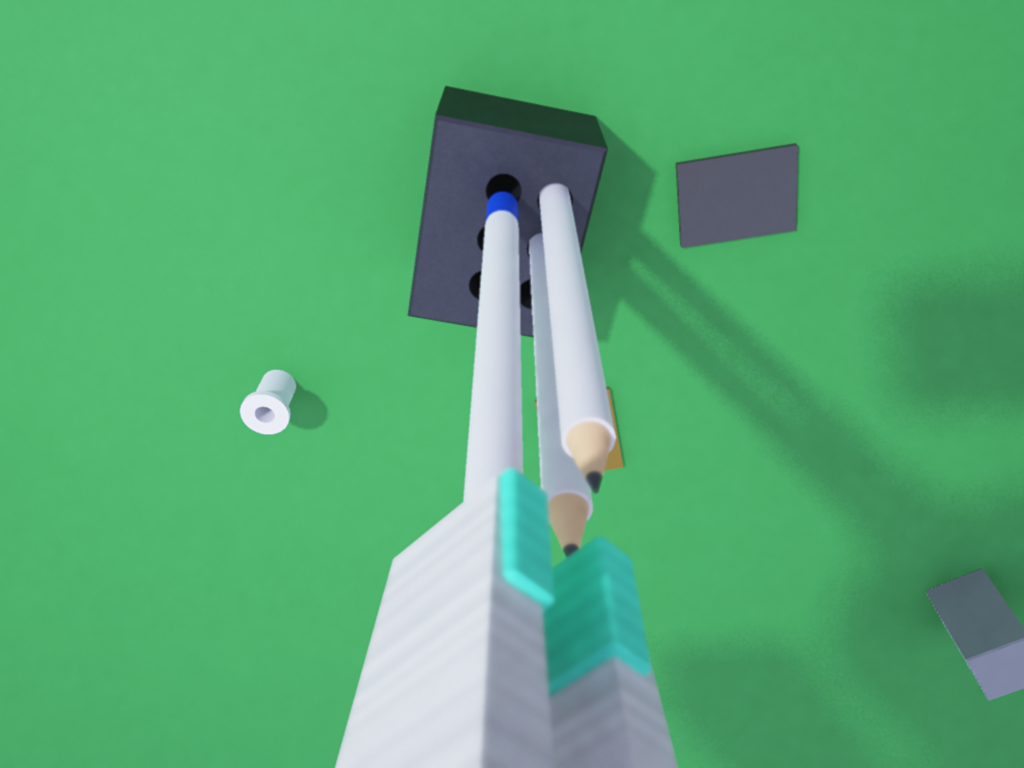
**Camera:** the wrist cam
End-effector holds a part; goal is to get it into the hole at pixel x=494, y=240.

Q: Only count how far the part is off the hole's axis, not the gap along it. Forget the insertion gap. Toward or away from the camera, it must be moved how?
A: Away from the camera
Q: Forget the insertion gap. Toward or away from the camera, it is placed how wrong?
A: Too much toward the camera
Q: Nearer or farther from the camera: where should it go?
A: farther
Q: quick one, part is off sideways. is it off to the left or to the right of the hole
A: to the right
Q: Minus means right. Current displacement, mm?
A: -1.6 mm
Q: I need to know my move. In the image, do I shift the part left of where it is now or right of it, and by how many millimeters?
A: Left of it, 1.6 mm
